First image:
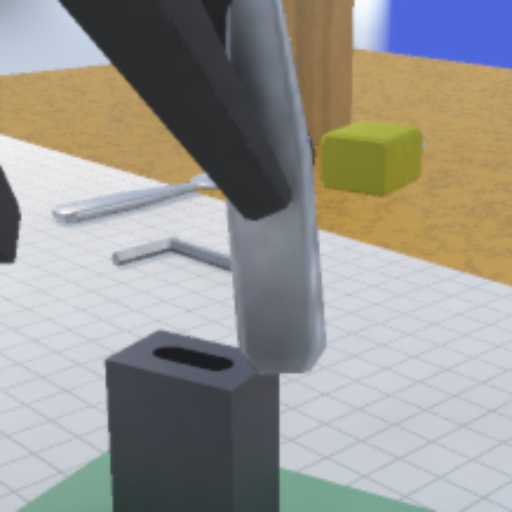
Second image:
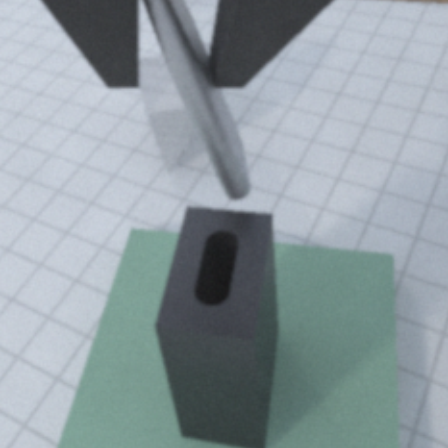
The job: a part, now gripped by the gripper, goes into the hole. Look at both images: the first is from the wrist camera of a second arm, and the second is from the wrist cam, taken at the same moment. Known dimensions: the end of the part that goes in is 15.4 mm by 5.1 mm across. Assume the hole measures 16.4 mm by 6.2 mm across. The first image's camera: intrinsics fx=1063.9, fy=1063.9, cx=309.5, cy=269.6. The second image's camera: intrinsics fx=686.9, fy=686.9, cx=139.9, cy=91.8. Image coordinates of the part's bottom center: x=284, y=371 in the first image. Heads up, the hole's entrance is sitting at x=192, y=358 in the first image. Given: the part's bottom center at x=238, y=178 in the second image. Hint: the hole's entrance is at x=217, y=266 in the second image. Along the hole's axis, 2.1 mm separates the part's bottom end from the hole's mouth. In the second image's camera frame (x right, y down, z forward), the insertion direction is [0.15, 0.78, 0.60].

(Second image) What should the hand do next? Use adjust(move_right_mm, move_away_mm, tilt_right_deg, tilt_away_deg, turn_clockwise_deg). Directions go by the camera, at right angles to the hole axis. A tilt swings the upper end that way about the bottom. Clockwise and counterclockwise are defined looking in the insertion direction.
adjust(-5.8, -18.8, 11, 8, 15)

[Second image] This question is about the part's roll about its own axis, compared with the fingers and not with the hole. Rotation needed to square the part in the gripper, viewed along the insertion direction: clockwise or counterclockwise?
Clockwise

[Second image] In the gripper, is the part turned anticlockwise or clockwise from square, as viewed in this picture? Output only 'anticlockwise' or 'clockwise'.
anticlockwise

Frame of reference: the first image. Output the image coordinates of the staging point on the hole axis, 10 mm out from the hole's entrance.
x=191, y=306

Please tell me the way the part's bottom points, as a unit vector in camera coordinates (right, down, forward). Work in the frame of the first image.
[0.08, 0.99, 0.10]

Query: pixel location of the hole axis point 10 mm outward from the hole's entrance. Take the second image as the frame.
x=212, y=228

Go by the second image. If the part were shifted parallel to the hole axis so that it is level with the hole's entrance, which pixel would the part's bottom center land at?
x=239, y=186

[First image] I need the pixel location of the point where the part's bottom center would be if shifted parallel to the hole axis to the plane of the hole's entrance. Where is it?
x=284, y=383

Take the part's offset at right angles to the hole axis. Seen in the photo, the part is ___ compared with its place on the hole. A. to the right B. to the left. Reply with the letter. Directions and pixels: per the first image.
A

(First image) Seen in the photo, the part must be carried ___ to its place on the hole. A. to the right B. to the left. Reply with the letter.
B

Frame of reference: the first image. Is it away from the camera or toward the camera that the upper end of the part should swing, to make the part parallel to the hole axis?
toward

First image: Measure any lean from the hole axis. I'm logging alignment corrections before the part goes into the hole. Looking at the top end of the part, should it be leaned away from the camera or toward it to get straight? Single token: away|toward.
toward
